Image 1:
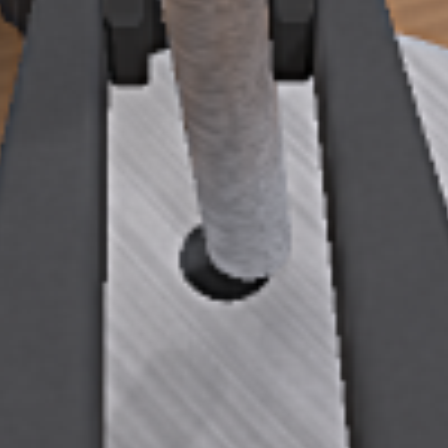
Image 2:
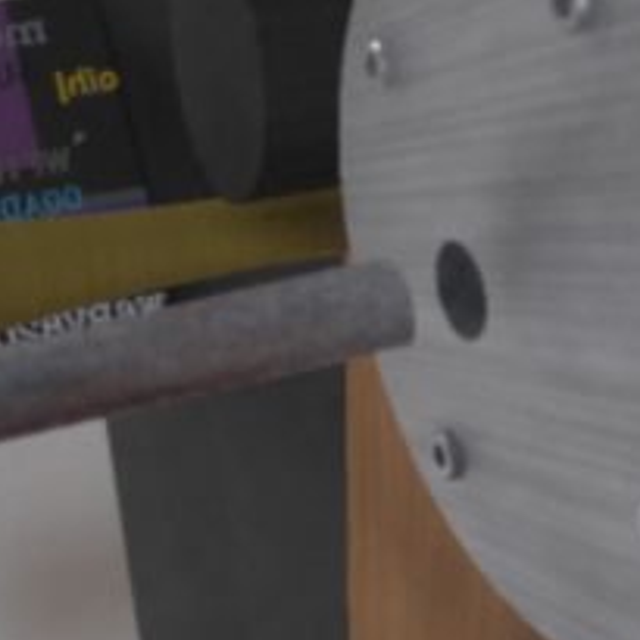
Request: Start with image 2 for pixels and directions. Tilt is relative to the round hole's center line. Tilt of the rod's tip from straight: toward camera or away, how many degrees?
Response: Toward, 2.0°
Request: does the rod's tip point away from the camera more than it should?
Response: no
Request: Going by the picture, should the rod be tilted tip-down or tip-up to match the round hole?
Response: tip-down
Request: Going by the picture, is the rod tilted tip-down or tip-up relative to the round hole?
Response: tip-up
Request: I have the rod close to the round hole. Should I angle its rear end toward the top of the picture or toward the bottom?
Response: Top
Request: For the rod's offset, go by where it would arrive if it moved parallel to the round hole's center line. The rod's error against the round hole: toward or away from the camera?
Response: Toward
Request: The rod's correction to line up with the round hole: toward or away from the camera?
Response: Away
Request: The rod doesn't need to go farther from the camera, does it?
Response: Yes, it does.
